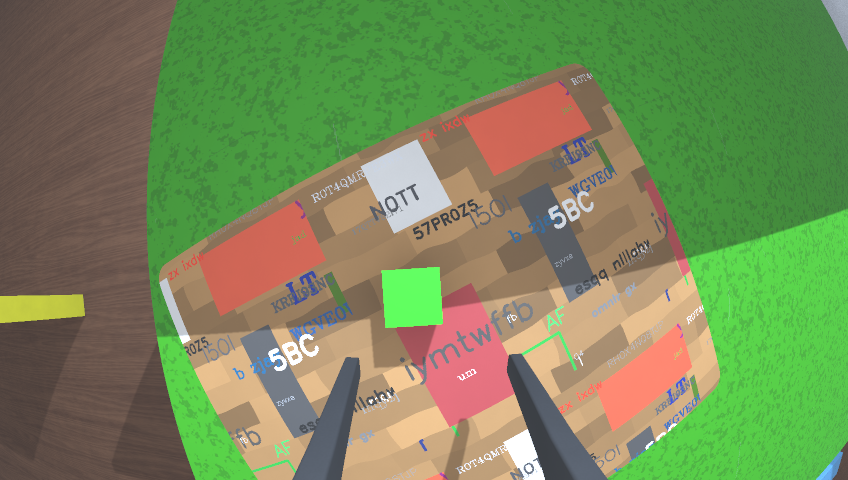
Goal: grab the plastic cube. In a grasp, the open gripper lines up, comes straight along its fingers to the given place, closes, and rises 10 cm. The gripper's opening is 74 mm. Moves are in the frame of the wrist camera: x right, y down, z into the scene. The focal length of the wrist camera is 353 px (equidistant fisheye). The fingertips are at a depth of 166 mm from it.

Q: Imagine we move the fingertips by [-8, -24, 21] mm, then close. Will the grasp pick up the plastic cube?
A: No
